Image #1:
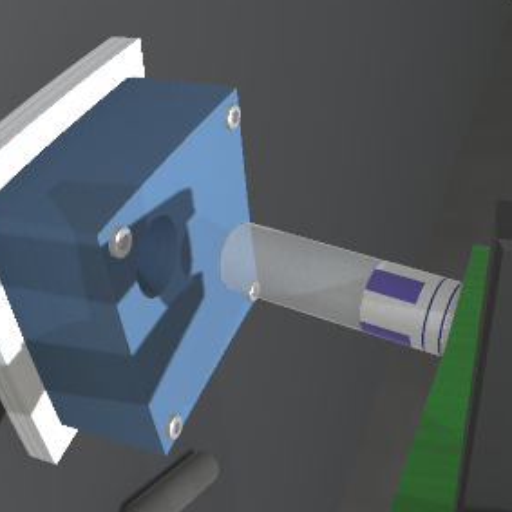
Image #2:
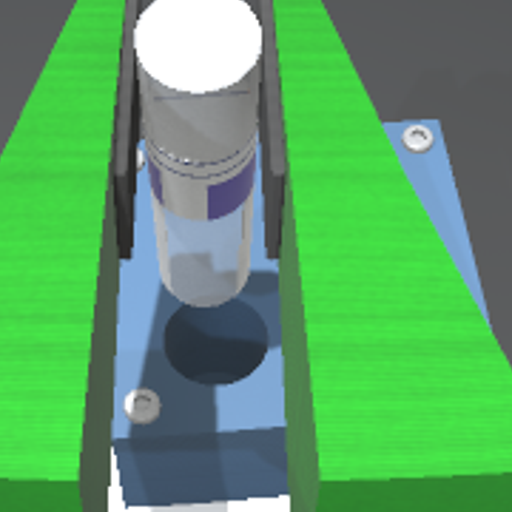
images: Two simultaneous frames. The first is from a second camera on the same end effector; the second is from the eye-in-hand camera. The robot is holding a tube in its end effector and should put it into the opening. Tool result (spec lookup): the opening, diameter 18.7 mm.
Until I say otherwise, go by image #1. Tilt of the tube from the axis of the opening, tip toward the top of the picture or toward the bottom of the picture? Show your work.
Tip at [235, 254]
30 mm back along its center line: [357, 291]
If it were straight, that would be at [366, 278]
The difference has a component of 14.2 px toward the bottom of the picture
At about 4.88 px/mm, that's 14.2 / 4.88 = 2.9 mm
Its back end leans asin(2.9 / 30) = 6° that way, so its tip points toward the top of the picture
Final answer: up

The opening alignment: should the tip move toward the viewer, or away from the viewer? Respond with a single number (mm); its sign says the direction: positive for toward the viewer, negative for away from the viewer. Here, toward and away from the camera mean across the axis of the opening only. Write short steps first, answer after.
Image #1: tip at [235, 254], opening at [158, 256]
Image #2: tip at [204, 267], opening at [215, 339]
Let g be the gap along the axis, d the offset away from image #1's camera, and s the offset downward in image #1
s ≈ -3.7 mm
In image #1 it looks 16.7 mm out along the axis: 0.88 g + 0.48 d + 0.01 s = 16.7
In image #2 it looks -1.8 mm across the axis (right is positive): 0.61 d + 0.8 s = -1.8
Solving: g = 18.0 mm, d = 1.9 mm
Final answer: 1.9

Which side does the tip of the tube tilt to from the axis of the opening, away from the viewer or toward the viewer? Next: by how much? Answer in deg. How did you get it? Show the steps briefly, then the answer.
Tip at [235, 254]
30 mm back along its center line: [357, 291]
If it were straight, that would be at [366, 278]
The difference has a component of 4.4 px toward the viewer
At about 1.13 px/mm, that's 4.4 / 1.13 = 3.9 mm
Its back end leans asin(3.9 / 30) = 7° that way, so its tip points away from the viewer
Final answer: away, 7°
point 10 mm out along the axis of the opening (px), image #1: [196, 264]
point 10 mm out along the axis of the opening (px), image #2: [215, 311]
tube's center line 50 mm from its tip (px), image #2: [200, 117]
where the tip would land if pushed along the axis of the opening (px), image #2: [205, 321]
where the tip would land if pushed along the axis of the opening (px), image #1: [165, 241]
